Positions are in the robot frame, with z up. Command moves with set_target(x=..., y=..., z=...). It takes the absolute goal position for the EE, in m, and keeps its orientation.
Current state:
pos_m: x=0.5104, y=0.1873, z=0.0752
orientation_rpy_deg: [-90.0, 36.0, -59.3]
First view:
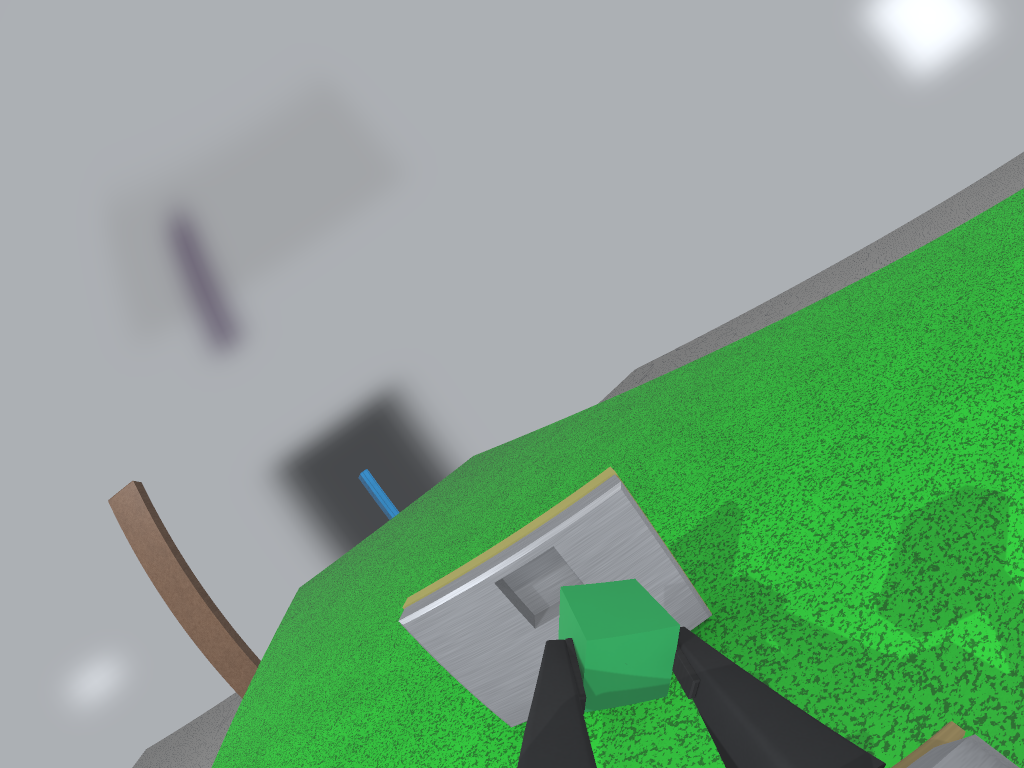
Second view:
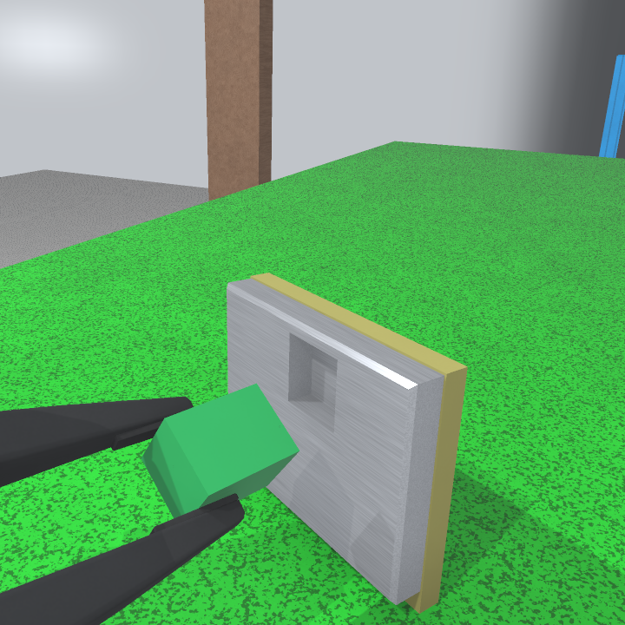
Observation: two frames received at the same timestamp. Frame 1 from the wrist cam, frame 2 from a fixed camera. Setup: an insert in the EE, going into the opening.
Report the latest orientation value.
[-90.0, 36.0, -59.3]
